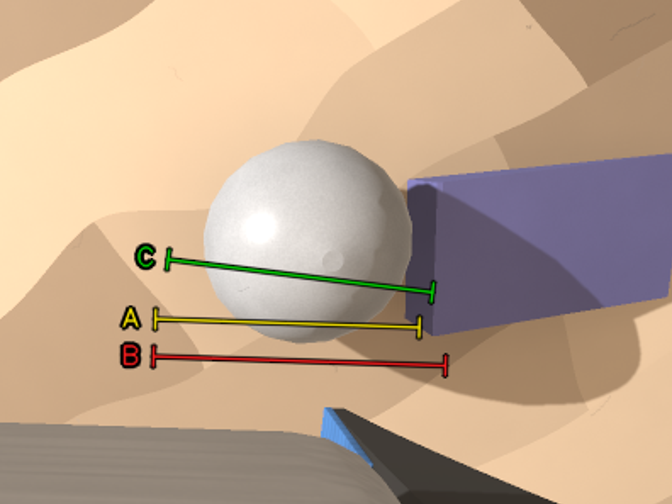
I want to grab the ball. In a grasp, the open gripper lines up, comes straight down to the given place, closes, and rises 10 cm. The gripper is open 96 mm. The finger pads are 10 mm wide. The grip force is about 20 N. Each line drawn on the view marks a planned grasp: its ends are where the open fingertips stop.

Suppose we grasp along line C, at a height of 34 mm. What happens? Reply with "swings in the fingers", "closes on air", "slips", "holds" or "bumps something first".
holds
